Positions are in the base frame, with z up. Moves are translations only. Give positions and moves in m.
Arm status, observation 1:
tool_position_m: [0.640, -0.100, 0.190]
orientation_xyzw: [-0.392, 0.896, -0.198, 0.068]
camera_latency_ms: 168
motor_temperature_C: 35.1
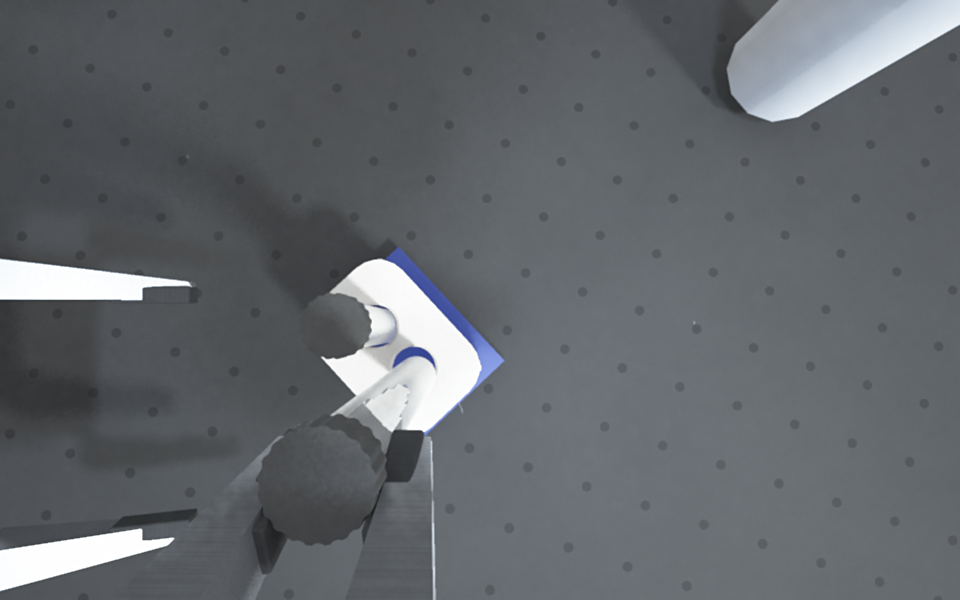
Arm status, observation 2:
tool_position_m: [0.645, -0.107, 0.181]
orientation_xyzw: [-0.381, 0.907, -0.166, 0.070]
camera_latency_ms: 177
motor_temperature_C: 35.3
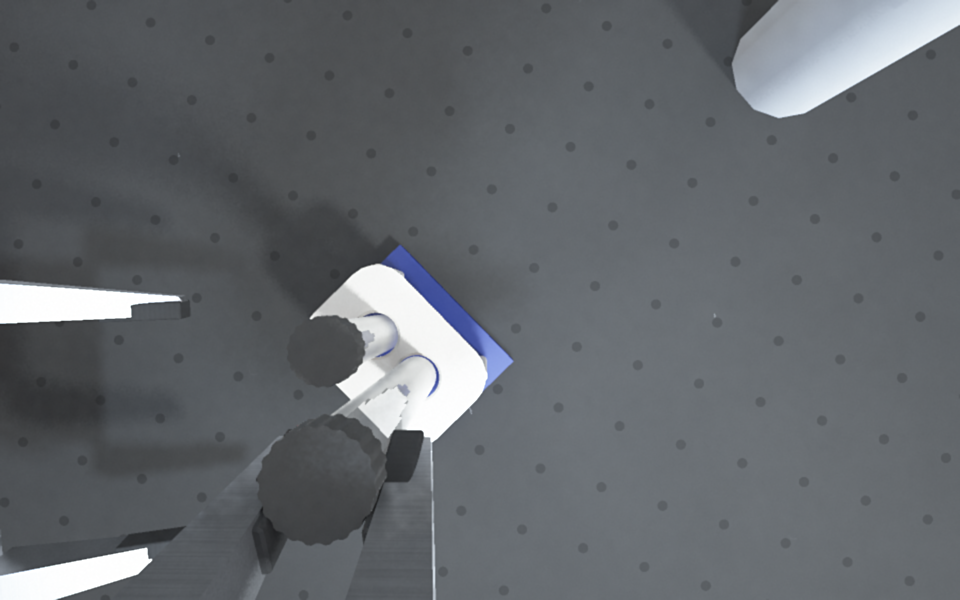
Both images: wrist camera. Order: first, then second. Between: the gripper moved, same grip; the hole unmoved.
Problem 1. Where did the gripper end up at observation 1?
[0.640, -0.100, 0.190]
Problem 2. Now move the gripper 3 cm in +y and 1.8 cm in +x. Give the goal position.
[0.663, -0.077, 0.181]
